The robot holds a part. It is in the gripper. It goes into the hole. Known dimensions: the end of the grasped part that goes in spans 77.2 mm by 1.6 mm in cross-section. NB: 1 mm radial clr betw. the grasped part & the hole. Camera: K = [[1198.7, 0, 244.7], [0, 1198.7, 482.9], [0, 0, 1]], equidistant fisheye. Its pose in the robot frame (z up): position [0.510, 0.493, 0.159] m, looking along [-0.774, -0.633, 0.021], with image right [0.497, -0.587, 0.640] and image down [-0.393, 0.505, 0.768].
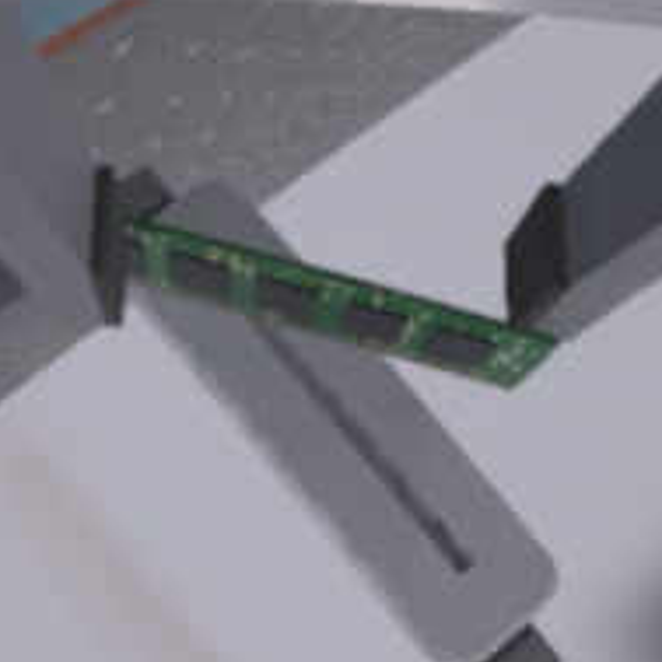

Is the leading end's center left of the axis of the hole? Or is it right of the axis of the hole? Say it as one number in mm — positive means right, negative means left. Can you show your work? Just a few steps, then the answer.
Leading end at (297, 325), hole at (323, 395)
Gap along the axis ≈ 7.2 mm
Pushed straight in, it lands at (294, 336)
Its miss has a component of 28.0 px left
Scale that way ≈ 5.68 px/mm
Offset = 28.0 / 5.68 = 4.9 mm
Answer: -4.9
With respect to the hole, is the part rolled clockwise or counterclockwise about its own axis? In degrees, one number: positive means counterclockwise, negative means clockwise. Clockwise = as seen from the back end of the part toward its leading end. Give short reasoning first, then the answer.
Across its leading end, its midline runs from (91, 269) to (503, 384)
Matched to the hole, that would run from (163, 170) to (436, 491)
So it's rolled about 35° counterclockwise
Answer: 35
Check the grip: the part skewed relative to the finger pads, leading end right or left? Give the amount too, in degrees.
0°
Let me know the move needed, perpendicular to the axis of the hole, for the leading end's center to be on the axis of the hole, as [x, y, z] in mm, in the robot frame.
[-0.6, 3.3, 11.2]
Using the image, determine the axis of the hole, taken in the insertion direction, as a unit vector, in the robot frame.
[-0.83, -0.55, 0.12]
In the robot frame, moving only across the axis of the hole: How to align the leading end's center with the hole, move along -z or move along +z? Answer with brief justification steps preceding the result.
Move right ≈ 4.9 mm, along [0.48, -0.60, 0.64]
Move down in the image ≈ 10.6 mm, along [-0.28, 0.59, 0.76]
z: 4.9 × 0.64 + 10.6 × 0.76 = 11.2 mm
Answer: +z
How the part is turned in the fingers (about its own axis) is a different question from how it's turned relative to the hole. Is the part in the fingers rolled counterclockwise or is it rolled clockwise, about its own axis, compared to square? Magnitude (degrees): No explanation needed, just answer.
clockwise, 15°
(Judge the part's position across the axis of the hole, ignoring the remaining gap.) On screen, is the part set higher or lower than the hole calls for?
higher
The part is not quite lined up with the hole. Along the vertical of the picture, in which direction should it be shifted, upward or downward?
Downward
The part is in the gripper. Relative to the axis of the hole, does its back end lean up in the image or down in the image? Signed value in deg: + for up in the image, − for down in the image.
0
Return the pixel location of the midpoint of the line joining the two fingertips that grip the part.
(317, 283)
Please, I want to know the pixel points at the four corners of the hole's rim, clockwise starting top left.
(174, 234), (189, 223), (475, 563), (460, 576)
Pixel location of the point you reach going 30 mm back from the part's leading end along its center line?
(309, 270)
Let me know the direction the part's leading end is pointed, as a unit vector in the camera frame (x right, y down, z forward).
[-0.02, 0.14, 0.99]
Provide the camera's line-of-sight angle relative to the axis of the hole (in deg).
13°
